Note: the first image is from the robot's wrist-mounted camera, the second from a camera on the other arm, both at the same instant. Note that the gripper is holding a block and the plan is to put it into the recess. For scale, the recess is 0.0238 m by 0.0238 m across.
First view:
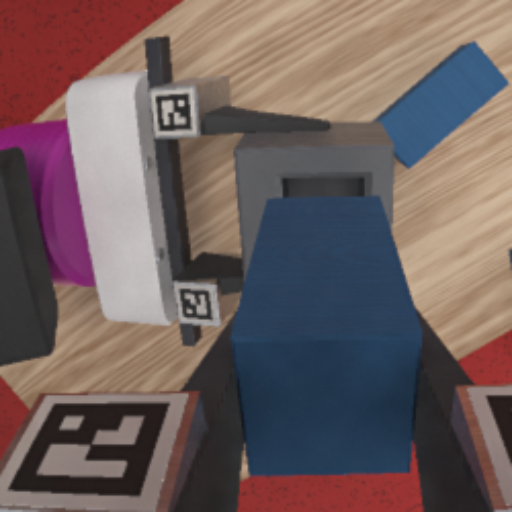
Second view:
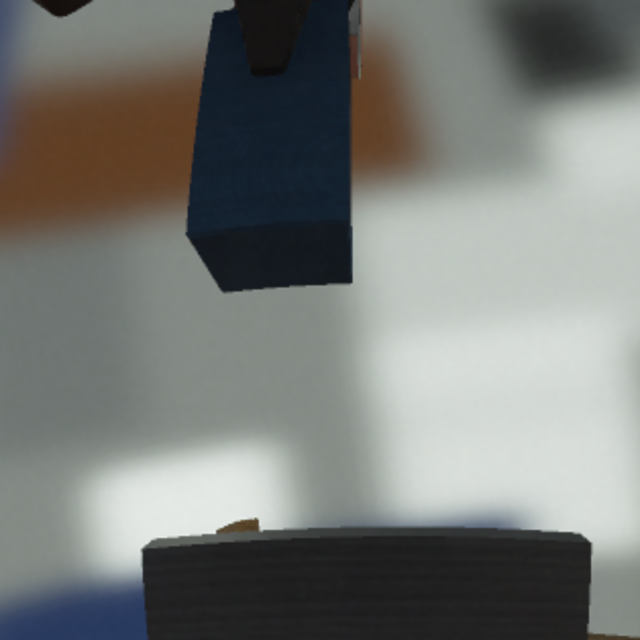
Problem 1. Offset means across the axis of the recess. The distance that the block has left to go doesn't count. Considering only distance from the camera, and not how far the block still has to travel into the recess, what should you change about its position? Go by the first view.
Move it farther from the camera

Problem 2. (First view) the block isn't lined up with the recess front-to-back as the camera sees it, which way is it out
forward, toward the camera

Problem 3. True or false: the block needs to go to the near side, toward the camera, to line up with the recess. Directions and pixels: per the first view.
False
